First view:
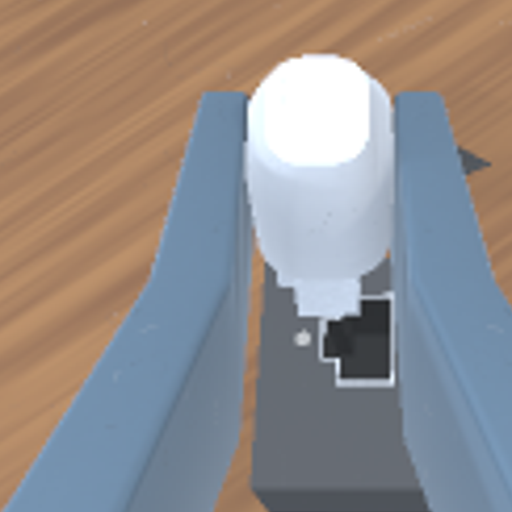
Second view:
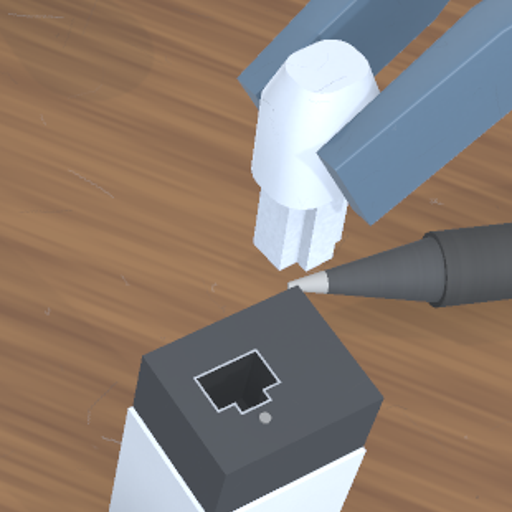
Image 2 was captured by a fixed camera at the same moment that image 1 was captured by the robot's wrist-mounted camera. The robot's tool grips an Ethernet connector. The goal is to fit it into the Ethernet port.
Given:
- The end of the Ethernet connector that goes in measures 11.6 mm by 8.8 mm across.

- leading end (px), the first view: (329, 267)
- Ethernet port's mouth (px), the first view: (366, 338)
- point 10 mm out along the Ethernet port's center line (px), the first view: (357, 312)
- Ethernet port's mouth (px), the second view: (237, 380)
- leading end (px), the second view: (296, 242)
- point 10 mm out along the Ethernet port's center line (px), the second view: (246, 347)
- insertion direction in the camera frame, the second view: [-0.08, 0.51, 0.86]
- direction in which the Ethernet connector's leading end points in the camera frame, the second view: [-0.02, 0.59, 0.81]
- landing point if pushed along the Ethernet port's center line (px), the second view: (258, 369)
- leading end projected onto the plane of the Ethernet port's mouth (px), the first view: (366, 370)

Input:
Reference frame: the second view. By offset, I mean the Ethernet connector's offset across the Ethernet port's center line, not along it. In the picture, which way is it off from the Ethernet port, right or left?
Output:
right

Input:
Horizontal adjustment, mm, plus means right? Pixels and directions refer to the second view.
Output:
-2.9 mm

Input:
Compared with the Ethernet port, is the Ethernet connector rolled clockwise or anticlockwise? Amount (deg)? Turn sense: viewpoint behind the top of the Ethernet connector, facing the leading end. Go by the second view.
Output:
2 degrees anticlockwise

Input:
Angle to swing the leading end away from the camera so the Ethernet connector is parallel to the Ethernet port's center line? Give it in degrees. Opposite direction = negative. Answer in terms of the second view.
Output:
+4

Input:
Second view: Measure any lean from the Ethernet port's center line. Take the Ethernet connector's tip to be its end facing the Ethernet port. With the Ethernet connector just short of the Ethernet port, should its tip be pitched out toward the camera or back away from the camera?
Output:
Back away from the camera

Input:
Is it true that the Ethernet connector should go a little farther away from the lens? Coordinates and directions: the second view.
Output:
No

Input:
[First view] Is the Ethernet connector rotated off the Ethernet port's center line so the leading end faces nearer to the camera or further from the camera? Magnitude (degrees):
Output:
2 degrees further

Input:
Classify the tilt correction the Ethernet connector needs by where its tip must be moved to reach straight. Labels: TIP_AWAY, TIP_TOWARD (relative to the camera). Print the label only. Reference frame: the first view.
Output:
TIP_TOWARD
